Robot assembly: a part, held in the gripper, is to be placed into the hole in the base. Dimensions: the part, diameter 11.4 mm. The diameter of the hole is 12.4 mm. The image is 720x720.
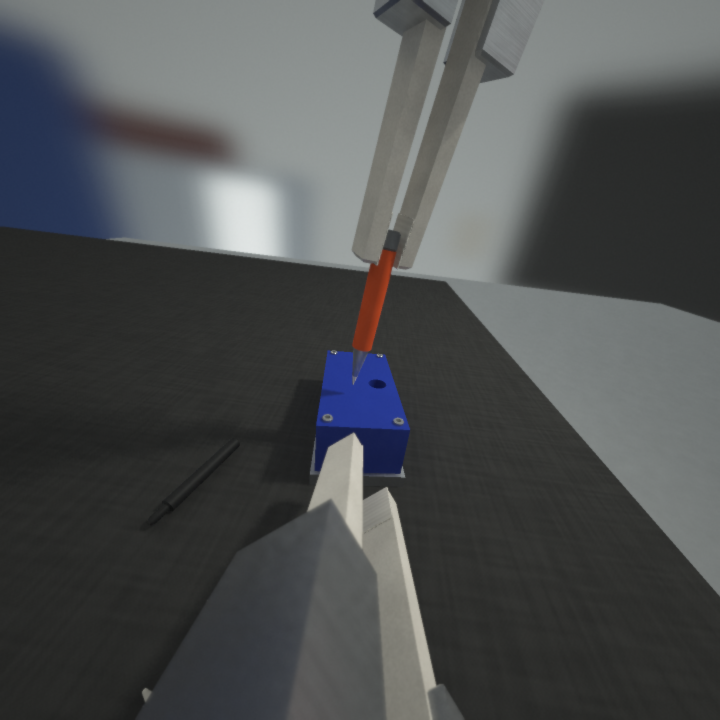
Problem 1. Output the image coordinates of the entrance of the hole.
[377, 383]

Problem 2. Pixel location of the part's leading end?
[352, 384]

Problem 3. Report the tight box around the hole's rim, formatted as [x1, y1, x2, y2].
[368, 379, 386, 388]

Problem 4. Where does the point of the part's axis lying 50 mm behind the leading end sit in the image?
[371, 307]

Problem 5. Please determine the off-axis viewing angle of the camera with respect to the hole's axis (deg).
61°

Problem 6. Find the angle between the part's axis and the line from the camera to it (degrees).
59°

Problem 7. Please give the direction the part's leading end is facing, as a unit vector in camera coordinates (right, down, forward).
[-0.21, 0.87, 0.43]

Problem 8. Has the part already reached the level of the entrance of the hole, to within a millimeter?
No

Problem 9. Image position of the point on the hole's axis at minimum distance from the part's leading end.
[378, 374]

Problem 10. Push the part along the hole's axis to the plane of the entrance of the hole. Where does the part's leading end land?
[351, 393]

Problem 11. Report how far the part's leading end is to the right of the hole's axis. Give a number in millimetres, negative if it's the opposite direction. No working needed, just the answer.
-16

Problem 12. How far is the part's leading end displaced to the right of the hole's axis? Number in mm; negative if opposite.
-16

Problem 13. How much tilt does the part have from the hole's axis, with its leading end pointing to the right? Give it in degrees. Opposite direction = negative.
-7

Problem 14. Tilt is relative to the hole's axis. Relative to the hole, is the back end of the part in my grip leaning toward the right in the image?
Yes

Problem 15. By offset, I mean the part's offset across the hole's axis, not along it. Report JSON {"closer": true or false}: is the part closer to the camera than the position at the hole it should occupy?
{"closer": true}

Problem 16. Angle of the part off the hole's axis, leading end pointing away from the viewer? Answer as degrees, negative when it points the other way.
1
